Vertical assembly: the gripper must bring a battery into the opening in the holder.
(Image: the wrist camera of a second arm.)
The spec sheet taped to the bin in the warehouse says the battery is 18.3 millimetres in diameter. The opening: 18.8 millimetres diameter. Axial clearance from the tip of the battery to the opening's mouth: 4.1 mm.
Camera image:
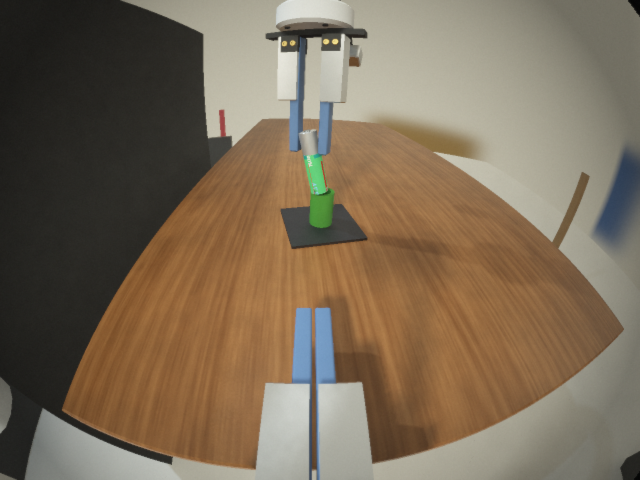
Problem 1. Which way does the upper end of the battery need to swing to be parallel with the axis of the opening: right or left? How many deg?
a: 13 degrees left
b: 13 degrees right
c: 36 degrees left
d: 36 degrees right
b
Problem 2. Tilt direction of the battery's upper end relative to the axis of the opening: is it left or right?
left
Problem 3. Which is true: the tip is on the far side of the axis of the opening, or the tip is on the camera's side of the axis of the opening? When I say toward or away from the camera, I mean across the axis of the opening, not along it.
camera's side
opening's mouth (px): (322, 191)
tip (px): (319, 191)
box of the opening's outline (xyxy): [314, 188, 331, 194]
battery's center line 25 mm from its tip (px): (315, 169)
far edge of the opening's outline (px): (322, 188)
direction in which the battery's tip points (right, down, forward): [0.19, 0.81, 0.55]
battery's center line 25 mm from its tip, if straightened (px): (321, 168)
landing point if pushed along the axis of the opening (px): (319, 194)
